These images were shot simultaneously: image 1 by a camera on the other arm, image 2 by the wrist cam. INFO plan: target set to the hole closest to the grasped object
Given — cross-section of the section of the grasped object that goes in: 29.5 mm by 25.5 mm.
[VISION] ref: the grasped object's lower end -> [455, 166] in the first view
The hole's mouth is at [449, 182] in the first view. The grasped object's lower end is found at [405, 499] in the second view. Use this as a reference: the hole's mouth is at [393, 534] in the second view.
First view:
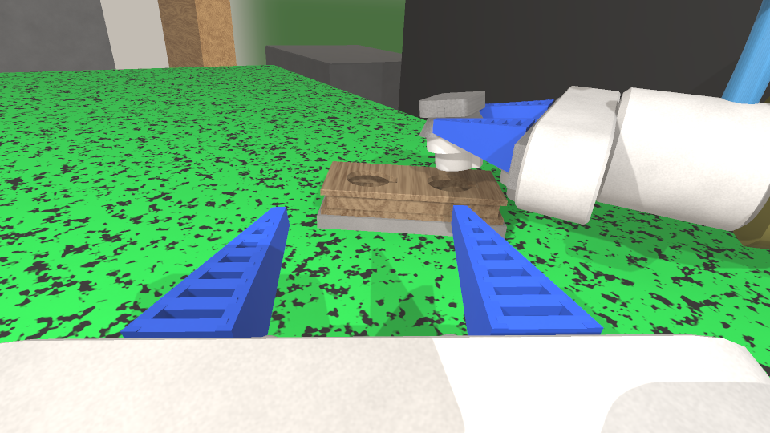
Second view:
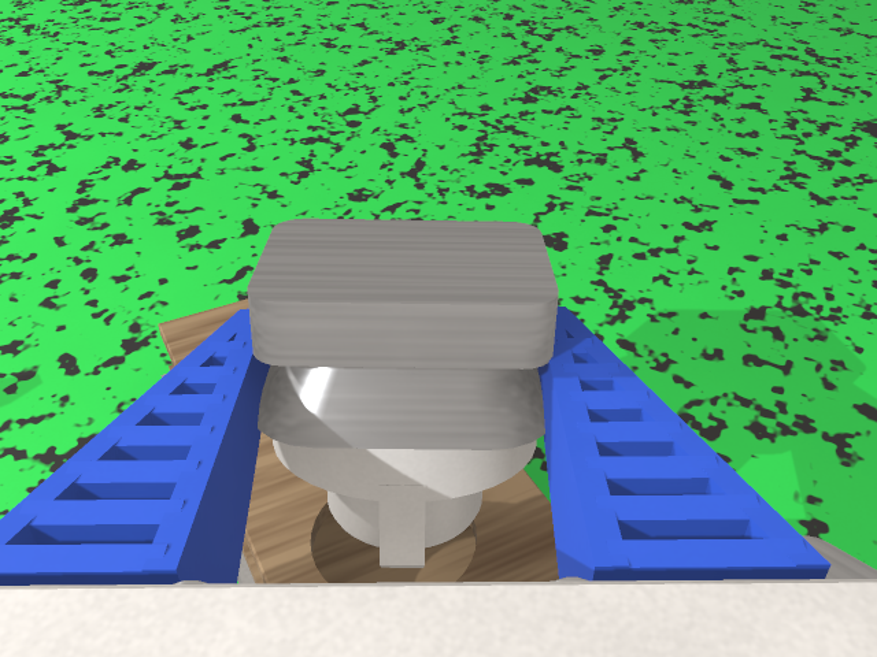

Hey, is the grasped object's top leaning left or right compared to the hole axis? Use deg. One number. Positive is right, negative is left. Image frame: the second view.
2

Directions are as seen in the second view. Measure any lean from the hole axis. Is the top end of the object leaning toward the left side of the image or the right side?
Right side

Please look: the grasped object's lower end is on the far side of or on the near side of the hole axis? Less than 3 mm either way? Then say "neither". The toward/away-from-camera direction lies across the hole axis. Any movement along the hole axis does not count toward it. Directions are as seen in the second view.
neither

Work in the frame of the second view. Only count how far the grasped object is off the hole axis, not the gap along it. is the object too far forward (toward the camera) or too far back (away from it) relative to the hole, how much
too far forward, 1.9 mm

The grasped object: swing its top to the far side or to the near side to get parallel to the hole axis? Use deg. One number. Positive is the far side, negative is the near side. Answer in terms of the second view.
-10

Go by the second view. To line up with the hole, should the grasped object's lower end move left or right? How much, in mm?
Left, 2.2 mm

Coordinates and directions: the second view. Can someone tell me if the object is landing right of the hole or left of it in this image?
It's landing right of it.

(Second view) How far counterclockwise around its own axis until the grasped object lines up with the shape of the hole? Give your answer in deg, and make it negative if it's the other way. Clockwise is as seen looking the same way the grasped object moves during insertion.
27
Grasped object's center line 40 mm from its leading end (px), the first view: [453, 102]
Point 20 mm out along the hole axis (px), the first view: [453, 153]
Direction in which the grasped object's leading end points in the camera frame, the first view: [0.09, 0.93, 0.35]
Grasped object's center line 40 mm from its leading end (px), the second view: [405, 280]
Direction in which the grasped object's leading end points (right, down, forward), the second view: [-0.02, 0.88, 0.47]
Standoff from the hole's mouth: 11.1 mm
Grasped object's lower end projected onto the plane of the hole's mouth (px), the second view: [407, 542]
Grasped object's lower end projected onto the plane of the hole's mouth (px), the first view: [453, 182]

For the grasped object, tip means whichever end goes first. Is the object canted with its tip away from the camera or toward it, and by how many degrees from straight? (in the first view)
Tip toward the camera, 5°

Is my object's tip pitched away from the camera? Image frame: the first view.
No.
